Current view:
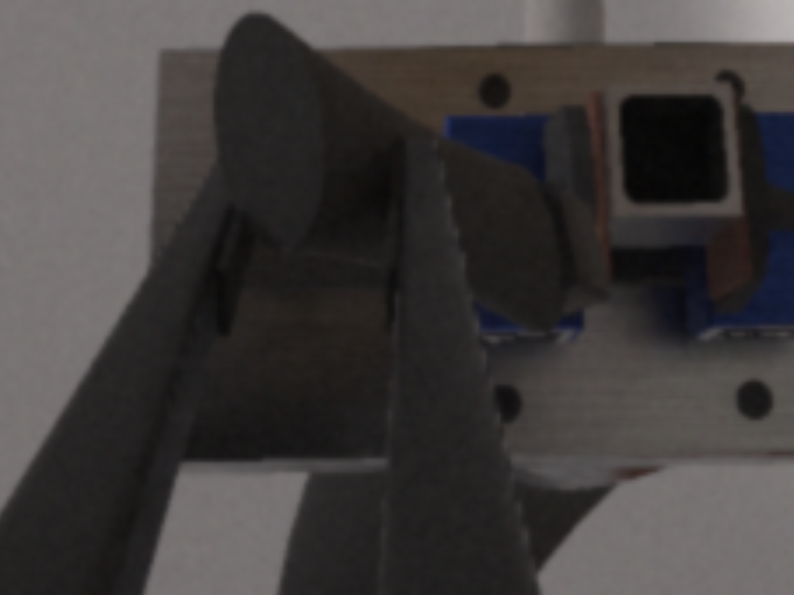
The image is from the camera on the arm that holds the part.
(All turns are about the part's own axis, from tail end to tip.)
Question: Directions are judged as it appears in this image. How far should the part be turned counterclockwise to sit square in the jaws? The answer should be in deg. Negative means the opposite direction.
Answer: -11
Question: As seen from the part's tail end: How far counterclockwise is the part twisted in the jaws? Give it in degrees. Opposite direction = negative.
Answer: 11
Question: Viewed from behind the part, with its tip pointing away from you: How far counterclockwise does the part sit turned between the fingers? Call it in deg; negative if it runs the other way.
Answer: 11
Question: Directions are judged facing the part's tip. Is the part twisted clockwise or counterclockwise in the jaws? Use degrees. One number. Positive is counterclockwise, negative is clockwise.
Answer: -11
